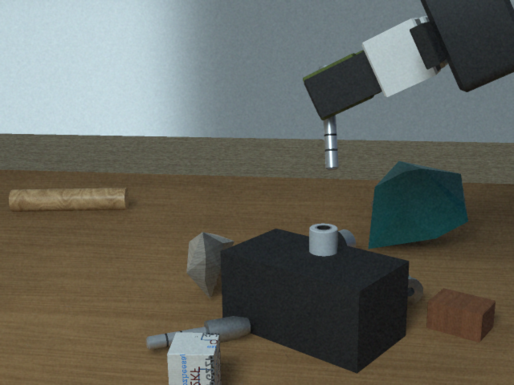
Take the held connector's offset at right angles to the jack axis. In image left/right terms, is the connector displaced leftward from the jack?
No

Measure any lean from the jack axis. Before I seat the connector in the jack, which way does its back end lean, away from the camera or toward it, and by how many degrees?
Away from the camera, by 20 degrees.

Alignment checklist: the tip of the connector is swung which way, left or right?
right
